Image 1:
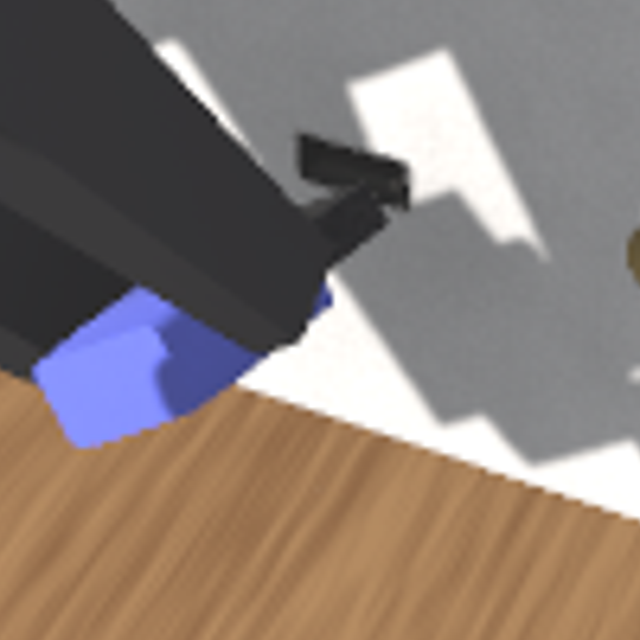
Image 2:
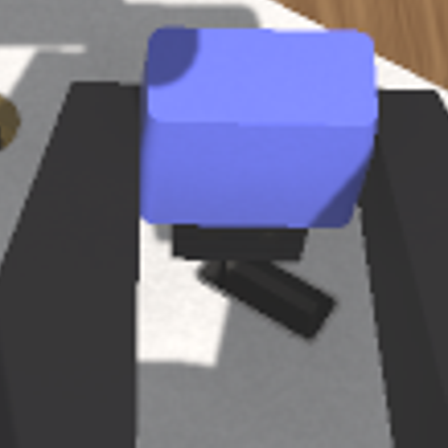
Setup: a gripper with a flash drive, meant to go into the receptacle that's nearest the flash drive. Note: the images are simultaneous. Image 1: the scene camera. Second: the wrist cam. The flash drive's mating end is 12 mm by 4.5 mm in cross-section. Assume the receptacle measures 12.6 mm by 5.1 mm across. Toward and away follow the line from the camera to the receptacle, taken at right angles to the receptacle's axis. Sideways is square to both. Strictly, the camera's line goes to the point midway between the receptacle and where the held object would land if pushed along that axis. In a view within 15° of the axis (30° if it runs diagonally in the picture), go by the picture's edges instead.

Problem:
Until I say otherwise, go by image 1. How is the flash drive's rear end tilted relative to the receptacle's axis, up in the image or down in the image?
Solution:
Up

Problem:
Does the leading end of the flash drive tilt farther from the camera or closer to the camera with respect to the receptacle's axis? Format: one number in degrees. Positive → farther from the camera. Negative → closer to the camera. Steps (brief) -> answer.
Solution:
If it were straight, the flash drive would be seen about 48° from end-on
It's seen about 50° from end-on
Its rear end leans 50 - 48 = 2° farther from the camera, so its leading end points closer to the camera
Answer: -2

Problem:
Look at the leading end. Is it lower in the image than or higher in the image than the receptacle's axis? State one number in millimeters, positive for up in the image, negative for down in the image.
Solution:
-2.3

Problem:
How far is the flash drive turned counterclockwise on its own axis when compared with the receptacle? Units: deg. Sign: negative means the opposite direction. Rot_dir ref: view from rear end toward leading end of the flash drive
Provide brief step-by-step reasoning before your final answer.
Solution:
Across its leading end, its midline runs from [326, 194] to [349, 237]
Matched to the receptacle, that would run from [336, 195] to [339, 237]
So it's rolled about 32° counterclockwise
Answer: 32

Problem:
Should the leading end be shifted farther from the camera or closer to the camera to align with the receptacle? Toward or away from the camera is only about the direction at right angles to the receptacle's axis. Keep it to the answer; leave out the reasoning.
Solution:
Farther

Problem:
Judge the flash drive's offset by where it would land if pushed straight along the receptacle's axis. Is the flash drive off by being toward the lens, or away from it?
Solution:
Toward the lens, 2.9 mm.
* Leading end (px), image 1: [338, 216]
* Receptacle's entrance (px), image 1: [352, 171]
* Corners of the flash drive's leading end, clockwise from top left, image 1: [284, 210], [368, 179], [392, 222], [308, 252]
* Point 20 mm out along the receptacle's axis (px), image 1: [220, 278]
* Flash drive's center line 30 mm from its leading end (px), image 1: [117, 385]
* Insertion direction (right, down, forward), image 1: [0.47, -0.33, 0.82]
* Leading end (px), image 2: [235, 239]
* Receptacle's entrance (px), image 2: [267, 288]
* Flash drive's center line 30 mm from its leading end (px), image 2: [261, 79]
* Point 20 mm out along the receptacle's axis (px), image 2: [280, 194]
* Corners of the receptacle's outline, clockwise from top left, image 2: [225, 235], [338, 300], [311, 343], [197, 276]
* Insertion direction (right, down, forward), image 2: [0.02, 0.51, 0.86]
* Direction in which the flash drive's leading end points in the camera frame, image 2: [-0.01, 0.50, 0.87]
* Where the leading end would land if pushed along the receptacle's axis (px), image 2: [232, 272]
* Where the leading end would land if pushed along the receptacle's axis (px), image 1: [385, 177]
